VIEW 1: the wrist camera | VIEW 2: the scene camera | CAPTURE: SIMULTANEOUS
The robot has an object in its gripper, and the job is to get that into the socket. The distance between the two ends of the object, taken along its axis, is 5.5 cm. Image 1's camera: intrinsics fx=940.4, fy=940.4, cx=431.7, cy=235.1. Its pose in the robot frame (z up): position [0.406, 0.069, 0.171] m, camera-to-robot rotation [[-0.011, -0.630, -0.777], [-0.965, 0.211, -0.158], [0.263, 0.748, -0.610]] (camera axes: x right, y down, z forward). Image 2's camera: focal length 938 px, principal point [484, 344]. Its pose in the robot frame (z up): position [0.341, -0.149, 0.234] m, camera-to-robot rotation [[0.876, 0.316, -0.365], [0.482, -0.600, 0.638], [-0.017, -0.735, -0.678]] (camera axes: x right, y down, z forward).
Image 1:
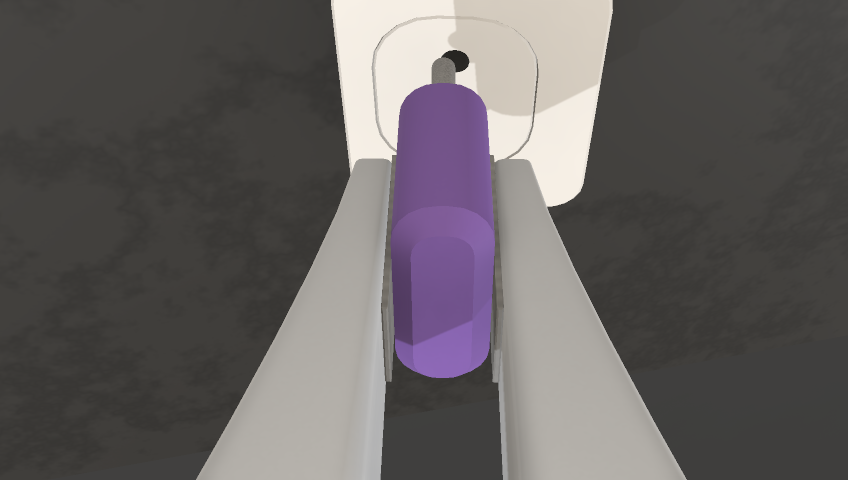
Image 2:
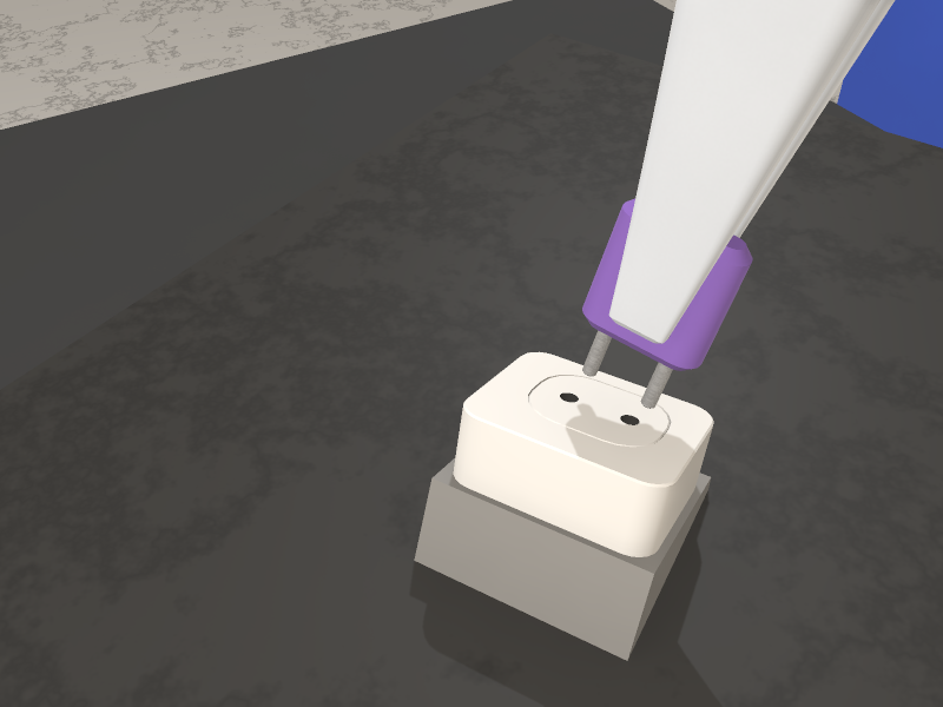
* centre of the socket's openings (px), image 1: [454, 98]
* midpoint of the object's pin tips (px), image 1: [443, 109]
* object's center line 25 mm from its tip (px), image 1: [442, 189]
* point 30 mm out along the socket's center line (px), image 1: [446, 211]
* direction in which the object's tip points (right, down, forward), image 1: [0.01, -0.65, 0.76]
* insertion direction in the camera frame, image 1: [0.06, -0.78, 0.63]
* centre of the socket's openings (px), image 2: [599, 408]
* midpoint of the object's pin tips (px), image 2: [617, 388]
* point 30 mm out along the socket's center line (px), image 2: [620, 314]
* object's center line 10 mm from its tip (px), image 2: [630, 360]
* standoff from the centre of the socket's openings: 7.2 mm
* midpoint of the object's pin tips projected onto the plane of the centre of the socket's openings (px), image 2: [612, 410]
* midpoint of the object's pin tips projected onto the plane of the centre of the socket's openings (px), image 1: [445, 84]
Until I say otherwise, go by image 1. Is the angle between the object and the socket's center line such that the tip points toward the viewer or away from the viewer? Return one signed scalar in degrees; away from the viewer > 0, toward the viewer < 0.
10
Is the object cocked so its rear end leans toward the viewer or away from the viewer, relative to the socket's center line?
toward
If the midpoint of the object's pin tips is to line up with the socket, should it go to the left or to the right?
right
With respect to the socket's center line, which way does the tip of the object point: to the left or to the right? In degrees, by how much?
left, 2°
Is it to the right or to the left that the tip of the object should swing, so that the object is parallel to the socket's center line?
right
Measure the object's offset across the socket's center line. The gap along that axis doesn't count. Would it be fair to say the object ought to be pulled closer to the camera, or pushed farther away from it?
pushed
